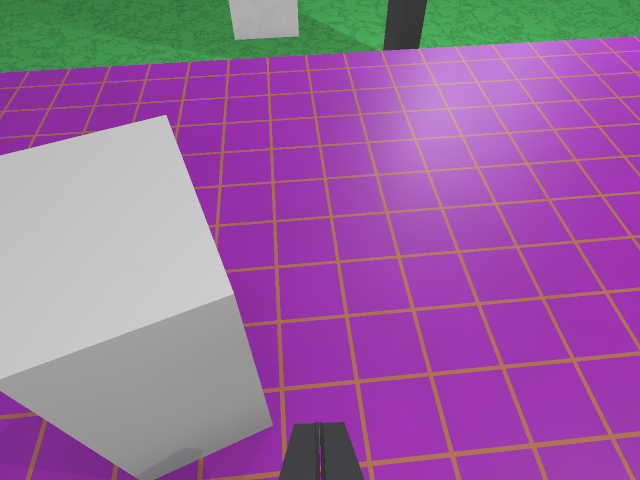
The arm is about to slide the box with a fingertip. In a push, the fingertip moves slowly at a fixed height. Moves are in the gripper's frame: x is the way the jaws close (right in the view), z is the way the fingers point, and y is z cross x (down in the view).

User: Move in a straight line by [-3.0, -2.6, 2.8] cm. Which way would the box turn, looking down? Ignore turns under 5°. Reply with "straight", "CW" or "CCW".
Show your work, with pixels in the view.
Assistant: The push goes from [319, 439] to [222, 315].
In the view, it goes mostly up.
The center of mass is at [155, 309]. Projected to the push's height, it's at [145, 293].
The push's line passes right of the center of mass.
Pushing up, right of the center of mass, turns it counterclockwise.
Answer: CCW

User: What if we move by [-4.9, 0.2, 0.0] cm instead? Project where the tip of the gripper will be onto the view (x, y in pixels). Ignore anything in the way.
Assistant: [133, 454]

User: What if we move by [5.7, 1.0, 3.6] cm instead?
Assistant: [480, 398]
